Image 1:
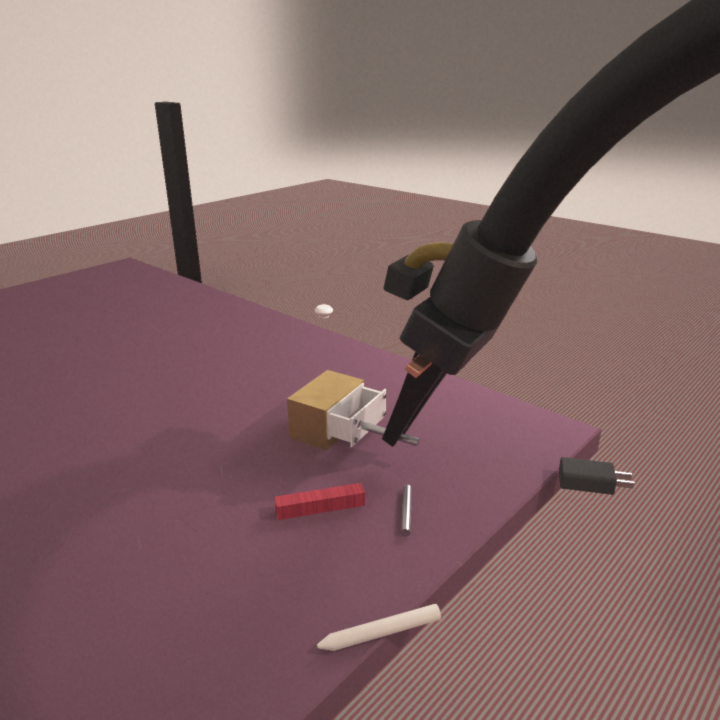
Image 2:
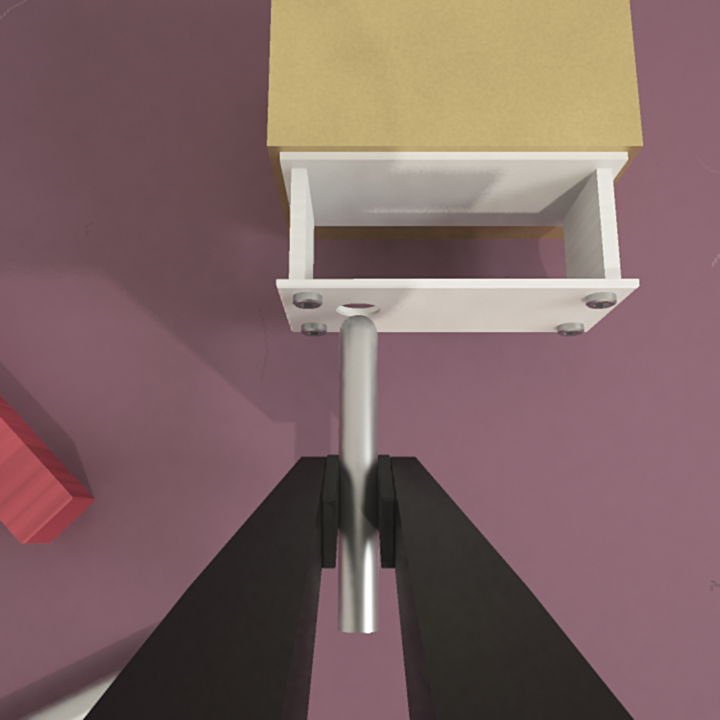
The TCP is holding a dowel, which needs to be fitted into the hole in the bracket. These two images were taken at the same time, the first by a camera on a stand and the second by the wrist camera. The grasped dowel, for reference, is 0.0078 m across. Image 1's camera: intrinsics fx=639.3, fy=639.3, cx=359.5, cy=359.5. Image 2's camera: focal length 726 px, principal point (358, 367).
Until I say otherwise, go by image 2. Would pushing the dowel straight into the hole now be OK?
Yes. It's lined up and straight, so slide it straight in.

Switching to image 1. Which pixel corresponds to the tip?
(361, 424)

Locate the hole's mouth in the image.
(360, 424)

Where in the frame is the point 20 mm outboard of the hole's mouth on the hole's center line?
(378, 430)

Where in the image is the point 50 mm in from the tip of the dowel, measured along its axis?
(407, 439)

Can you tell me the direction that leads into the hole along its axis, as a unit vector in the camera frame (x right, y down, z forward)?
[-0.86, -0.22, 0.46]

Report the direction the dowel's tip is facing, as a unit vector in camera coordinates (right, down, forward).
[-0.86, -0.22, 0.46]

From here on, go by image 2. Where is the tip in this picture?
(358, 315)

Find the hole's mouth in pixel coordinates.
(358, 310)

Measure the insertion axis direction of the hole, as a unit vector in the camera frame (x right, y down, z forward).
[0.00, -0.98, 0.22]

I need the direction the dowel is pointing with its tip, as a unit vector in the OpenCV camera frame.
[0.00, -0.98, 0.22]

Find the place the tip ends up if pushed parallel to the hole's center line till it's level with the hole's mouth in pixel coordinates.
(358, 309)

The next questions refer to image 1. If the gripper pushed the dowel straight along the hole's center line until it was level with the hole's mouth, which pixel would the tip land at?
(360, 424)

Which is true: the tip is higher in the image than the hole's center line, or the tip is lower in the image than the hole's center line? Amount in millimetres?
0 mm
